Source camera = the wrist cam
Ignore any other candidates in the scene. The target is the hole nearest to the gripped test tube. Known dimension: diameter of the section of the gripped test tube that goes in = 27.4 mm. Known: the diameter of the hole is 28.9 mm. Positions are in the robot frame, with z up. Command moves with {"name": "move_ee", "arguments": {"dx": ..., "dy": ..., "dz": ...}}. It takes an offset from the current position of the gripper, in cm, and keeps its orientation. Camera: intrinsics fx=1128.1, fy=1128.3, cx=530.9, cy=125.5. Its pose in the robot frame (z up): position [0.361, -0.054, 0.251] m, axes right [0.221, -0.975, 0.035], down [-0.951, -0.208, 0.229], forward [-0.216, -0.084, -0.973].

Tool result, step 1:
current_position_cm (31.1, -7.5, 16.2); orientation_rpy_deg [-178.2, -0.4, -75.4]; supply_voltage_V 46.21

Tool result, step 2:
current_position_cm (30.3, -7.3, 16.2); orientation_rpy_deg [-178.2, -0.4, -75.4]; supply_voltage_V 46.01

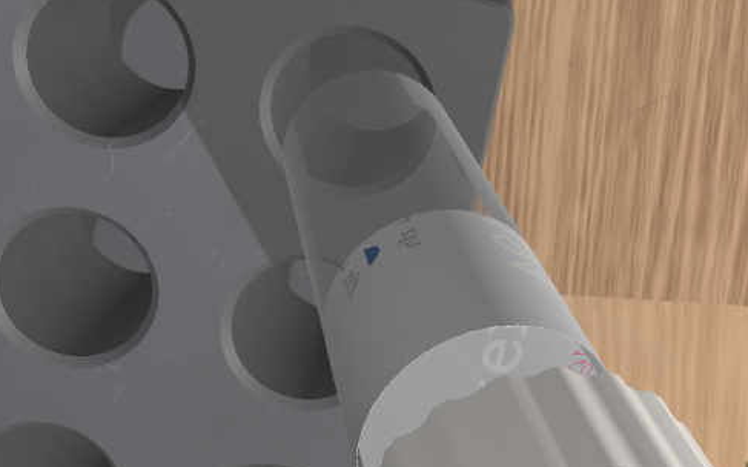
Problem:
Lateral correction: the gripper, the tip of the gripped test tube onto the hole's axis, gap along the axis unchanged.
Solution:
{"name": "move_ee", "arguments": {"dx": -0.1, "dy": 0.6, "dz": 0.0}}
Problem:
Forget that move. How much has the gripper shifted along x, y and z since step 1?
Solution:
(-0.8, 0.2, 0.0)
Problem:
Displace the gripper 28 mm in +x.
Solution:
{"name": "move_ee", "arguments": {"dx": 2.8, "dy": 0.0, "dz": 0.0}}
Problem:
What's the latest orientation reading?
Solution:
[-178.2, -0.4, -75.4]
